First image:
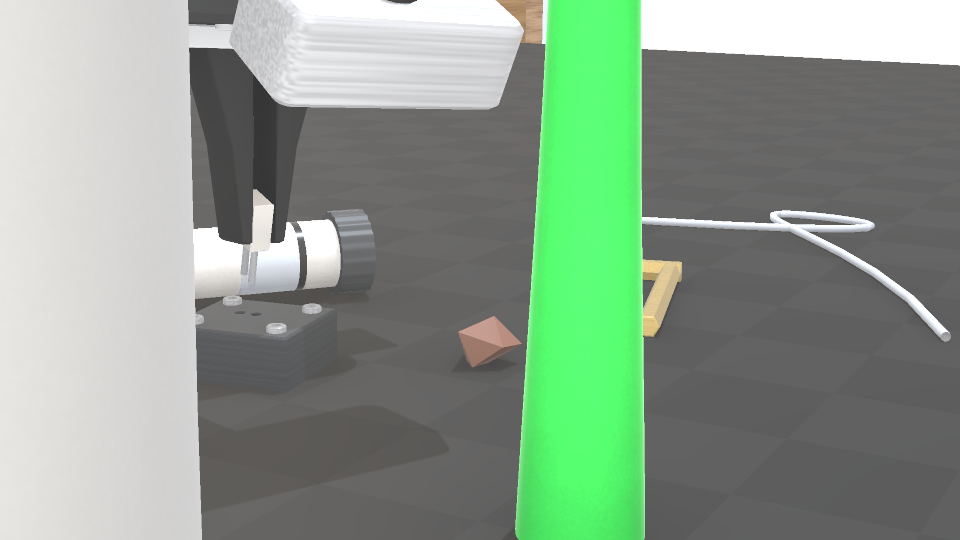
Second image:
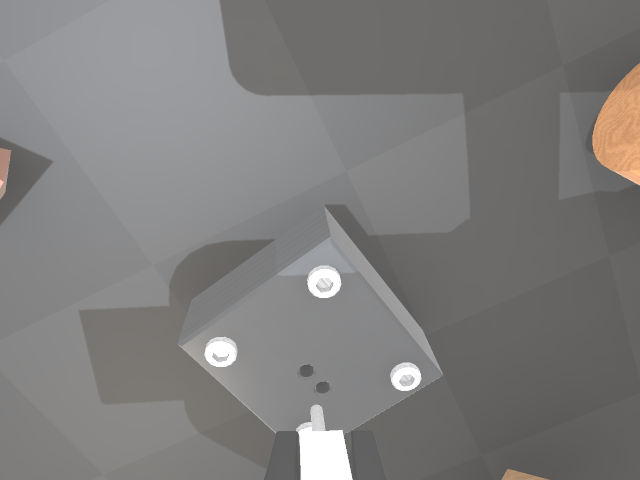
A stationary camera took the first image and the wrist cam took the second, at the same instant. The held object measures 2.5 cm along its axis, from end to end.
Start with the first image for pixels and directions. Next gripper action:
Swing the held object's tail end 6° left and 13° farther from the camera, pivoting on its leading end. Turn it 36° counterclockwise, as seen from its tail end. Then guide it straight in.
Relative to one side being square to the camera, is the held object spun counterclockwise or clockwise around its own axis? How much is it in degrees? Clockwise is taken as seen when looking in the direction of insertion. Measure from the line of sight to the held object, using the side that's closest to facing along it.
Counterclockwise, 28°
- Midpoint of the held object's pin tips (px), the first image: [247, 277]
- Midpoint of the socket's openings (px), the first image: [248, 313]
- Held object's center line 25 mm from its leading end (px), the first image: [255, 198]
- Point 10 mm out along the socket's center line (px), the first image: [247, 279]
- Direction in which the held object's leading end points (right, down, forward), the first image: [-0.16, 0.89, 0.42]
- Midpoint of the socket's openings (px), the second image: [314, 380]
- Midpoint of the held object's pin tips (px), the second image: [316, 424]
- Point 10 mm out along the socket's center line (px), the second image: [318, 420]
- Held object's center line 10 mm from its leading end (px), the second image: [320, 461]
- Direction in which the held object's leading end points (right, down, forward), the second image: [-0.07, -0.16, 0.98]
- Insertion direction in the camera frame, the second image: [-0.07, -0.41, 0.91]
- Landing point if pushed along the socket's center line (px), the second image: [313, 381]
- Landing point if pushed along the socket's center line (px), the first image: [248, 313]
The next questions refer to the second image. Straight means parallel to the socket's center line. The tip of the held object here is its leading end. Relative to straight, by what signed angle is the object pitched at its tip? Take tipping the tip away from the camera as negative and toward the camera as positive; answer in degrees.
-15°
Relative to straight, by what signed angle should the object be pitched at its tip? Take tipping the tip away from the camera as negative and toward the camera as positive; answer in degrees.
+15°
